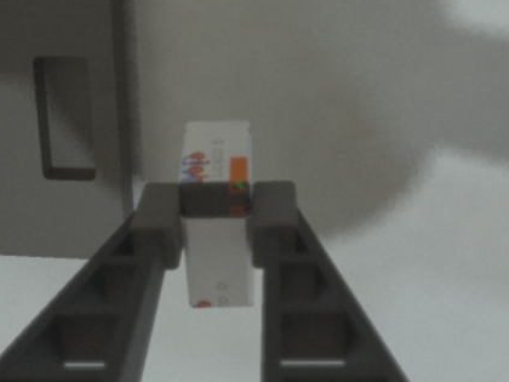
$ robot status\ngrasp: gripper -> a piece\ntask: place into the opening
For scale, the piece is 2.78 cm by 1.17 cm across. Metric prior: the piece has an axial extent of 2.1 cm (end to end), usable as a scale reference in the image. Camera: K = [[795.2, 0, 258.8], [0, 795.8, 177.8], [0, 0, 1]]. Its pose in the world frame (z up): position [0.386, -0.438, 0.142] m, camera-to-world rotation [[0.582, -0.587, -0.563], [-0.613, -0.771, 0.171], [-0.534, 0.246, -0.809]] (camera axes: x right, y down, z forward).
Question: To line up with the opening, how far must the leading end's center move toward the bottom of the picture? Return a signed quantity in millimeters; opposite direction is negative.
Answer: -5
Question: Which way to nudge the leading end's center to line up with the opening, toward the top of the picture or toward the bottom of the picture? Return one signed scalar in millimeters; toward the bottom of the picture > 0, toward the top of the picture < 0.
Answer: -5
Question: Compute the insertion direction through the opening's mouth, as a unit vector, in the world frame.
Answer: [-0.29, 0.30, -0.91]
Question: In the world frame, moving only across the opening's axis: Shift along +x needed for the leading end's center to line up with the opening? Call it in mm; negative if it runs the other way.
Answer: -23
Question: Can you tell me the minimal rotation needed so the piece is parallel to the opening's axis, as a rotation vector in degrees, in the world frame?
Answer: [-17, 6, 7]
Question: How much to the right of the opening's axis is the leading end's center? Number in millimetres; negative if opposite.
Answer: 42
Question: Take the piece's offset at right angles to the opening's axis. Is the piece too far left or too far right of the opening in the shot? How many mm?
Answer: Right, 42 mm
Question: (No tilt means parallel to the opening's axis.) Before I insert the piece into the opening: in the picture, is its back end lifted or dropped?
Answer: Dropped
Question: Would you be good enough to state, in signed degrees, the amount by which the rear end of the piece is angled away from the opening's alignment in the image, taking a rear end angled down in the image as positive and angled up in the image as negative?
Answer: +18.0°
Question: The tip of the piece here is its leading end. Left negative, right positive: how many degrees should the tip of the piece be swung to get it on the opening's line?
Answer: 8.0°
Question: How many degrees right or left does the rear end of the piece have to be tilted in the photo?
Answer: 8.0° left.
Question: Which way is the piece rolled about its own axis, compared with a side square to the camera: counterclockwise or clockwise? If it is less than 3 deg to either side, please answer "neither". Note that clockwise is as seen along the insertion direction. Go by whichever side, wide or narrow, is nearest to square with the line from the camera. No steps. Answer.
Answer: counterclockwise
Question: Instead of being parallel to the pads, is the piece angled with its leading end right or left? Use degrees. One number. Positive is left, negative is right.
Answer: 0.9
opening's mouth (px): (64, 119)
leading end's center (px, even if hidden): (221, 181)
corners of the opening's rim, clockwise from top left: (31, 56), (87, 56), (96, 181), (42, 179)
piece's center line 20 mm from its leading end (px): (218, 248)
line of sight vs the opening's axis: 25.0 deg
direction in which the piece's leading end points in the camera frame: [-0.01, -0.57, 0.82]
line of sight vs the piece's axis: 35.0 deg
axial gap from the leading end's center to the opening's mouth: 28 mm
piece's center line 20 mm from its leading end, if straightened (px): (199, 215)
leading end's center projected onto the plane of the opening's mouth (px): (244, 145)
